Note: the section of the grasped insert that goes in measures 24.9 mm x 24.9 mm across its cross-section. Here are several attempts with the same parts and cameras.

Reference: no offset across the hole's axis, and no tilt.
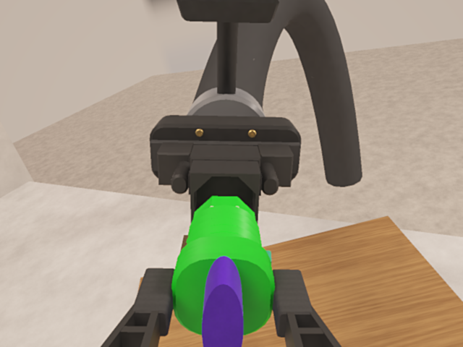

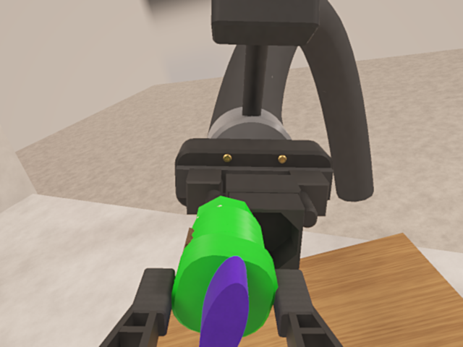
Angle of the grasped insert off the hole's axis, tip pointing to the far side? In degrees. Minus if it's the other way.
0
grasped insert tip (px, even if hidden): [224, 223]

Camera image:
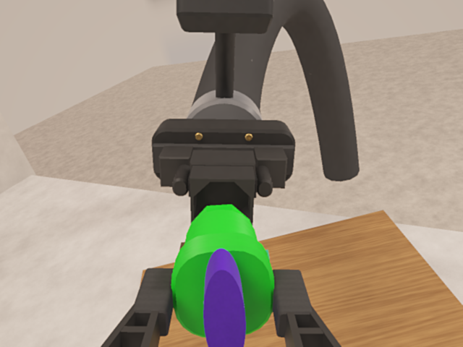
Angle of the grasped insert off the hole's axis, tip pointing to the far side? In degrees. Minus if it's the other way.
+9
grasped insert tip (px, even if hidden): [220, 231]

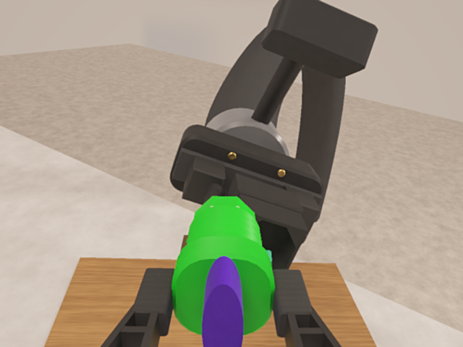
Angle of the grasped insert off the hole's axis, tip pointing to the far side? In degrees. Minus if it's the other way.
+1
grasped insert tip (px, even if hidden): [224, 221]

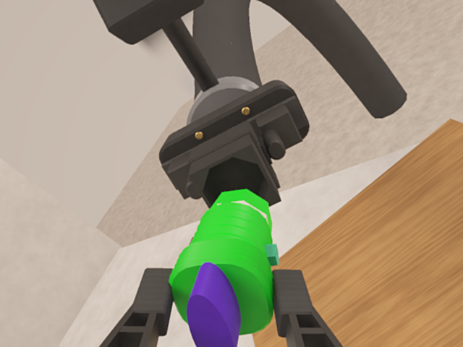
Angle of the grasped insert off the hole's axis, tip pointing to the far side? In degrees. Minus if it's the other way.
-5
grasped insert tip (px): [241, 215]

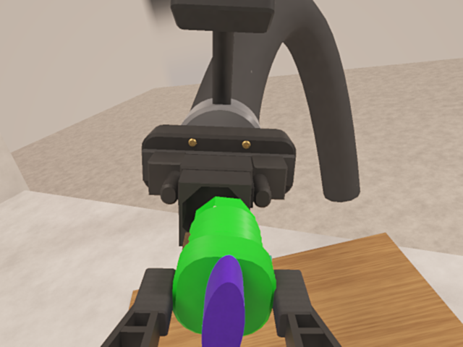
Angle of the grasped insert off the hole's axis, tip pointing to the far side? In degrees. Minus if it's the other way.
-1
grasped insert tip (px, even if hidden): [224, 223]

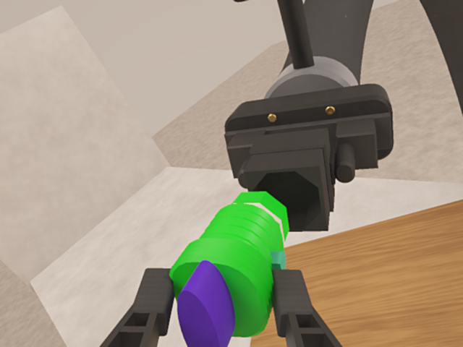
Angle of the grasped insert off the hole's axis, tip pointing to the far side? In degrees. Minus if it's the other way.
0
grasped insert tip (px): [258, 216]

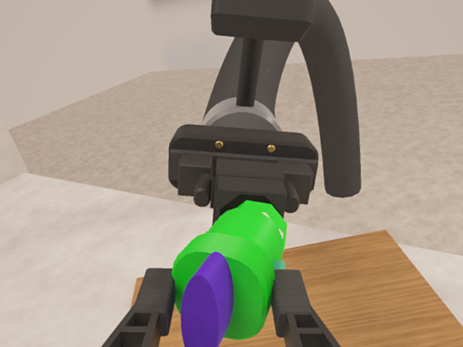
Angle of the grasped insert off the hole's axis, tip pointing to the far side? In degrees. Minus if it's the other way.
+6
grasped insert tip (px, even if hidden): [257, 228]
